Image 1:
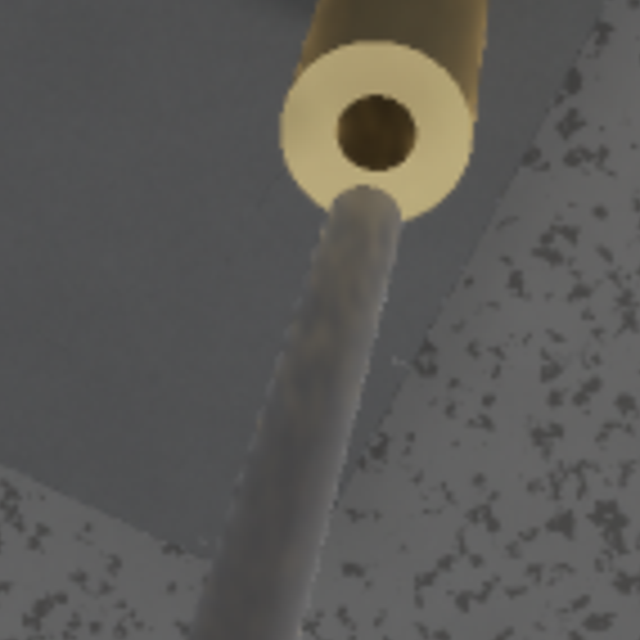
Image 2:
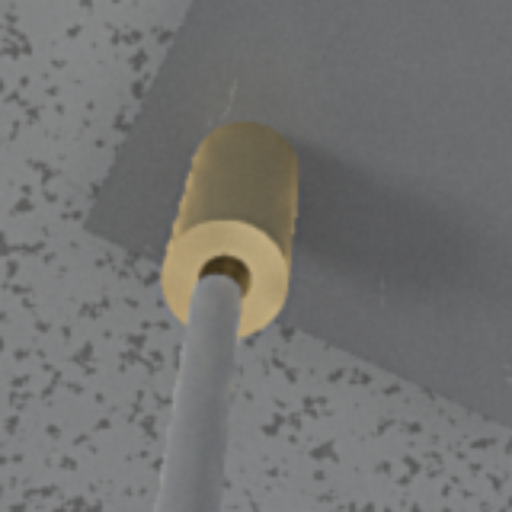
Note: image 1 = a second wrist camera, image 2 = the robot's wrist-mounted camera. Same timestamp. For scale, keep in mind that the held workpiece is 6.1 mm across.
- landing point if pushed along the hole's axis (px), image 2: (224, 259)
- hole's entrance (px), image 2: (225, 279)
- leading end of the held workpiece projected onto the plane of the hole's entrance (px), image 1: (376, 164)
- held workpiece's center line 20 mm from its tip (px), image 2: (206, 369)
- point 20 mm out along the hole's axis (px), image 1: (357, 218)
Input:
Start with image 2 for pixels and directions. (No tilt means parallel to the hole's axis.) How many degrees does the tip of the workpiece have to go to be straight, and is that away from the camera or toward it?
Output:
1.5°, away from the camera
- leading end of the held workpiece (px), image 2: (216, 298)
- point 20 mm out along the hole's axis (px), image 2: (213, 340)
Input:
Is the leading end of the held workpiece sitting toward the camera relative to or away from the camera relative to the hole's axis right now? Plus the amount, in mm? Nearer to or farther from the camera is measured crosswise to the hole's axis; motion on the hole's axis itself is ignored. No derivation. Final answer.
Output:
toward, 2.7 mm
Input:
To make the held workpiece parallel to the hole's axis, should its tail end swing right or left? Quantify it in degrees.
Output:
left, 1.4 degrees
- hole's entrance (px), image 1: (376, 133)
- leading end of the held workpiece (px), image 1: (364, 221)
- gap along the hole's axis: 13.4 mm
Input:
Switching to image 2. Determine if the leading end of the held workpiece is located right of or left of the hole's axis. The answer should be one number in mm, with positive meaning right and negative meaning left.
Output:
-0.6
